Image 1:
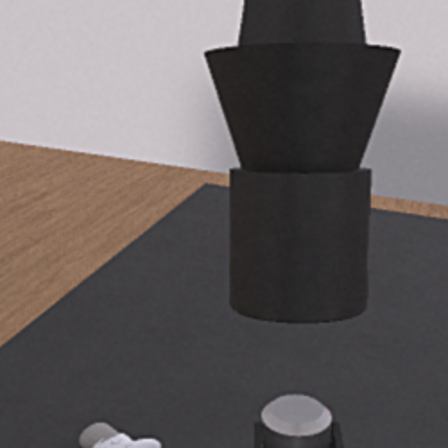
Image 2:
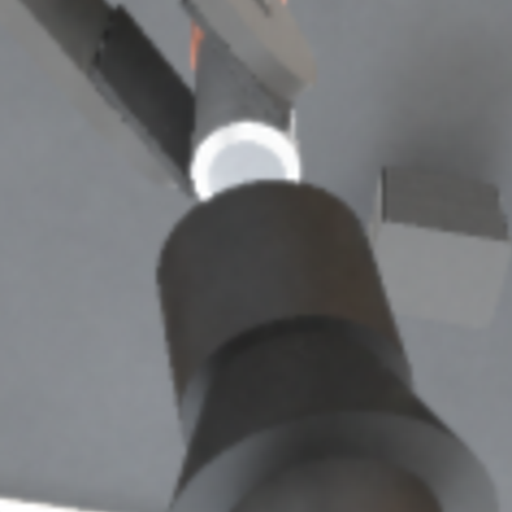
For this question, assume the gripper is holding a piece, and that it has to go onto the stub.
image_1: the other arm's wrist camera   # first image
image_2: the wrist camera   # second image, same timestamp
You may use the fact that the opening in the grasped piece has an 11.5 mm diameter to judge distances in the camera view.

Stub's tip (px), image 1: (296, 408)
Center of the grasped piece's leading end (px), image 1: (298, 306)
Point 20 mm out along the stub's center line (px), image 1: (300, 288)
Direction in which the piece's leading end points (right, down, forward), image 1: [0.00, 0.98, 0.19]
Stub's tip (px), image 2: (246, 177)
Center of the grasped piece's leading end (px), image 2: (264, 268)
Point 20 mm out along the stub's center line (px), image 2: (250, 273)
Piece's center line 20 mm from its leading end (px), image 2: (298, 410)
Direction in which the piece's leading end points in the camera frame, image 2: [-0.16, -0.63, 0.76]
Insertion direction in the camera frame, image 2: [-0.04, -0.51, 0.86]
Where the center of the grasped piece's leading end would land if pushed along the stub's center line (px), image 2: (259, 190)
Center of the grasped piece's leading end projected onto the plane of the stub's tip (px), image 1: (294, 401)
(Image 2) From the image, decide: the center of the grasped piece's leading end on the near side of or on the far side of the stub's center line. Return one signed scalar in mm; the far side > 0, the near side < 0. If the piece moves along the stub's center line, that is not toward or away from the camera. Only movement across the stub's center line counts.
1.5
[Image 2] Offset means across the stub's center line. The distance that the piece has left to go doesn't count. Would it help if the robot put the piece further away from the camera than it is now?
No
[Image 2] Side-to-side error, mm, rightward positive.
1.3 mm
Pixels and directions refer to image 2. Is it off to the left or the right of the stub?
right
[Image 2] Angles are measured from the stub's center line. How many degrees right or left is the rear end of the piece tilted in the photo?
6° right.
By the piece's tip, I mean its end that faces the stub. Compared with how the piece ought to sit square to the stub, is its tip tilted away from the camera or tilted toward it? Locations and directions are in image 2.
Toward it
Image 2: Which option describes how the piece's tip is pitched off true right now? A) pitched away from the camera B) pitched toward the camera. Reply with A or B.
B
